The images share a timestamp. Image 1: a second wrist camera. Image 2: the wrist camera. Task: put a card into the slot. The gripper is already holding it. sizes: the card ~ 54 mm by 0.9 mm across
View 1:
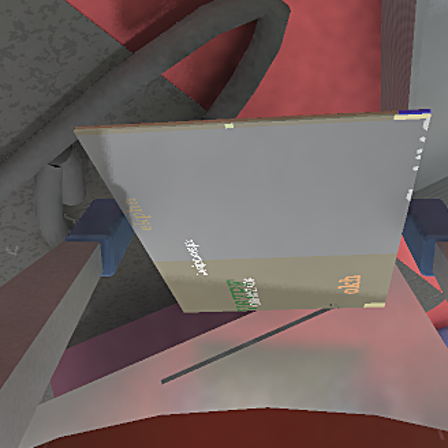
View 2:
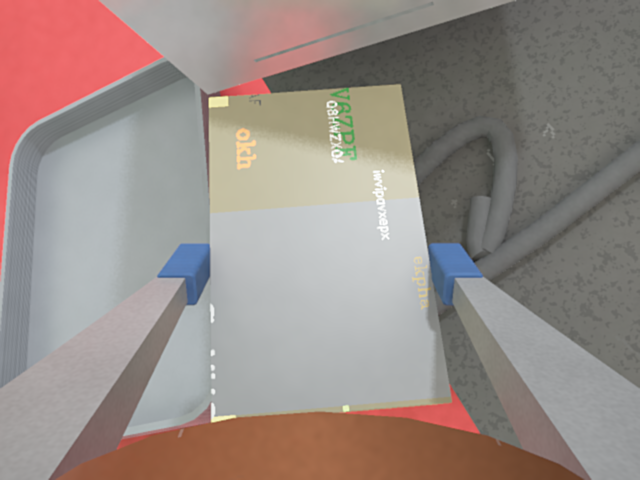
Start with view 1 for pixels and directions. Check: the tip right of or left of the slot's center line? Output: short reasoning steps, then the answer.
Tip at [283, 308], slot at [250, 342]
Gap along the axis ≈ 15.5 mm
Pushed straight in, it lands at [282, 327]
Its miss has a component of 33.1 px right
Scale that way ≈ 3.45 px/mm
Offset = 33.1 / 3.45 = 9.6 mm
So: Right

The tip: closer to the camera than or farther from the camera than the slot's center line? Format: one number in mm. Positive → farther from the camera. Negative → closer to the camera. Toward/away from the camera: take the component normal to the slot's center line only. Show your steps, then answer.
View 1: tip at [283, 308], slot at [250, 342]
View 2: tip at [305, 91], slot at [337, 34]
Let g be the gap along the axis, d the offset away from view 1's camera, and s the offset to the right in view 1
s ≈ 9.6 mm
In view 1 it looks 7.8 mm out along the axis: 0.31 g + 0.95 d - 0.08 s = 7.8
In view 2 it looks 14.4 mm out along the axis: 0.77 g + 0.64 d = 14.4
Solving: g = 15.4 mm, d = 4.0 mm
So: 4.0

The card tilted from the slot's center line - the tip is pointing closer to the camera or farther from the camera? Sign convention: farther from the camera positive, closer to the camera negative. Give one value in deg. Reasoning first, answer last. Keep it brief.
Tip at [283, 308]
50 mm back along its center line: [268, 226]
If it were straight, that would be at [283, 218]
The difference has a component of 6.5 px closer to the camera
At about 4.35 px/mm, that's 6.5 / 4.35 = 1.5 mm
Its back end leans asin(1.5 / 50) = 2° that way, so its tip points farther from the camera
So: 2

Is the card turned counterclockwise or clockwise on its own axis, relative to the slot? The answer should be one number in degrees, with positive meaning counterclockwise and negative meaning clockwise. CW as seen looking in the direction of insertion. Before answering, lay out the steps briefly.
Across its tip, its midline runs from [189, 311] to [378, 305]
Matched to the slot, that would run from [195, 349] to [367, 269]
So it's rolled about 24° clockwise
So: -24

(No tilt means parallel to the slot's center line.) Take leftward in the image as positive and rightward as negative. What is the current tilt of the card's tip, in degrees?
-4°

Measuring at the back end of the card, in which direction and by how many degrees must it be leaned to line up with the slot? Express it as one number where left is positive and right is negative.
-4°
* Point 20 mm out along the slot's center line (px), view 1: [247, 318]
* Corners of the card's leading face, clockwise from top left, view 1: [189, 309], [378, 304], [379, 307], [189, 312]
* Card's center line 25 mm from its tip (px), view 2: [311, 170]
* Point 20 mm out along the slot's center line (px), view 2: [339, 95]
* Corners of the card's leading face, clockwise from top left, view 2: [213, 96], [395, 84], [395, 86], [214, 98]
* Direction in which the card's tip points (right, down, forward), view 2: [-0.08, -0.94, 0.33]
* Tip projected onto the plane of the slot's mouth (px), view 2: [304, 45]

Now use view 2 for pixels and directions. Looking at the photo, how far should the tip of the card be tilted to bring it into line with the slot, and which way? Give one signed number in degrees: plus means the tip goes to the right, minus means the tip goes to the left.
4°

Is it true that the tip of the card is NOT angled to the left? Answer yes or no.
no
